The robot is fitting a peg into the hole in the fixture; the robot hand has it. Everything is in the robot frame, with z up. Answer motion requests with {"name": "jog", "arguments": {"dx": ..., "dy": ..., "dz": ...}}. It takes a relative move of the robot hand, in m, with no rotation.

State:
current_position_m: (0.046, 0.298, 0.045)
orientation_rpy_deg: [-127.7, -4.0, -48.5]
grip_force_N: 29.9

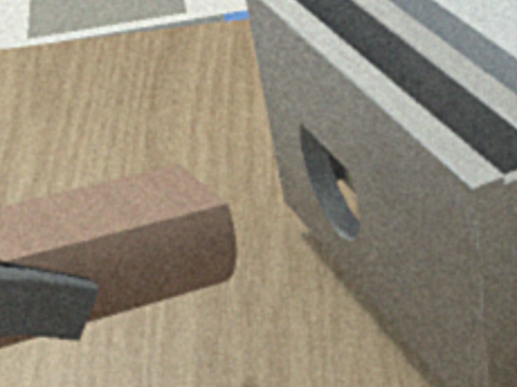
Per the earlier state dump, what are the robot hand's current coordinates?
(0.046, 0.298, 0.045)
